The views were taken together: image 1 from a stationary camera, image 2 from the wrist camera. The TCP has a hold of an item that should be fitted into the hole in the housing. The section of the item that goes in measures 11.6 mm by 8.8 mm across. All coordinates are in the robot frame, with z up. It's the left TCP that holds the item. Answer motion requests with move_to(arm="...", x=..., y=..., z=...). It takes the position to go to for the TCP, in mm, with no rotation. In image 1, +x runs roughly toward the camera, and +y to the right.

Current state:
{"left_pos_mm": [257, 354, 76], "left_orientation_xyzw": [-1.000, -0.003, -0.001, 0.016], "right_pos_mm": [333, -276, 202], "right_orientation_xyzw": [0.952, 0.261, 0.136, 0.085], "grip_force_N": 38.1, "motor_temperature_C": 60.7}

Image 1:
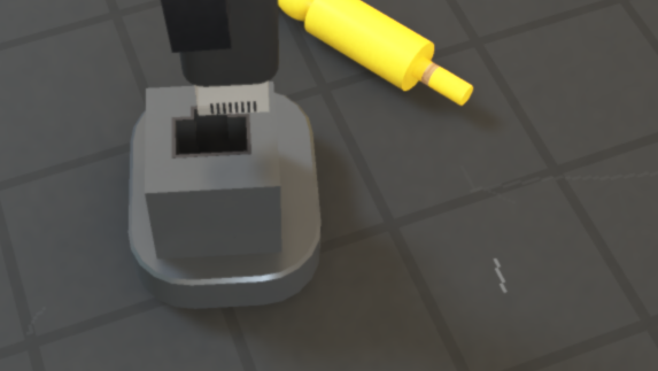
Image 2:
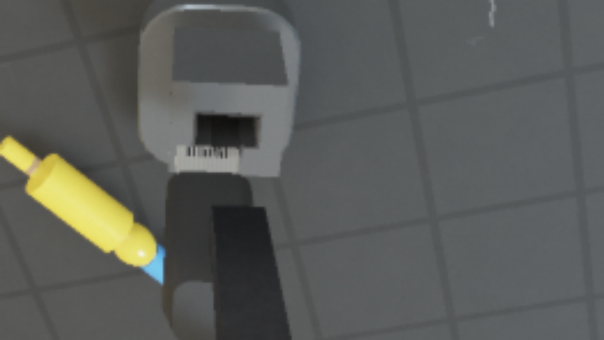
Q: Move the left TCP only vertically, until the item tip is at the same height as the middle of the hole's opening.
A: move_to(arm="left", x=257, y=354, z=65)

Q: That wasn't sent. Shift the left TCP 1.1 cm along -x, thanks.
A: move_to(arm="left", x=246, y=354, z=76)
